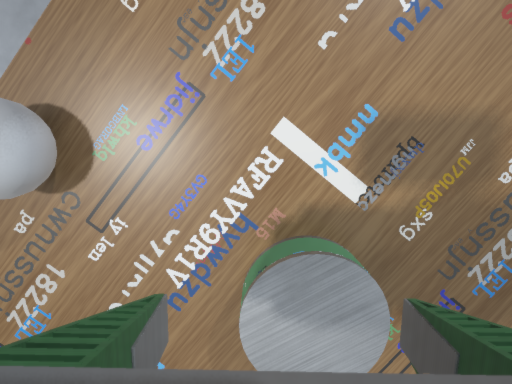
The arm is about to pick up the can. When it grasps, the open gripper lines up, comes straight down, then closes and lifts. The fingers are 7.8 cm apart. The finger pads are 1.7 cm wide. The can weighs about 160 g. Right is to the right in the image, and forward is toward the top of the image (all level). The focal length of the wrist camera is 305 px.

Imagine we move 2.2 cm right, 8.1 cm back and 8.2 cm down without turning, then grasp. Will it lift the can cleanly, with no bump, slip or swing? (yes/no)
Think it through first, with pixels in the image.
Open fingertips: (245, 364) and (367, 366)
Their height above the table: 1.7 cm
Way in: clear.
The fingers overlap it by 1.8 cm from their tips.
They meet a corner or a slope.
That's too steep for friction to hold.
Answer: no

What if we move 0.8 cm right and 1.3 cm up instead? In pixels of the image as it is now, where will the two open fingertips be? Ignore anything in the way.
(181, 342) and (447, 347)

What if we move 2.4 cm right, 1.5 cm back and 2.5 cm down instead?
(243, 317) and (428, 321)

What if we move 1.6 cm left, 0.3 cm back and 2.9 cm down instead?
(151, 286) and (332, 289)

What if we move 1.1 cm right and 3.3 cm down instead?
(214, 276) and (390, 279)

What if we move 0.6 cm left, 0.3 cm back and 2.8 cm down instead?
(173, 286) and (356, 290)

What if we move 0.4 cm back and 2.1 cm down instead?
(183, 298) and (376, 302)

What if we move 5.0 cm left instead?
(19, 317) and (252, 321)
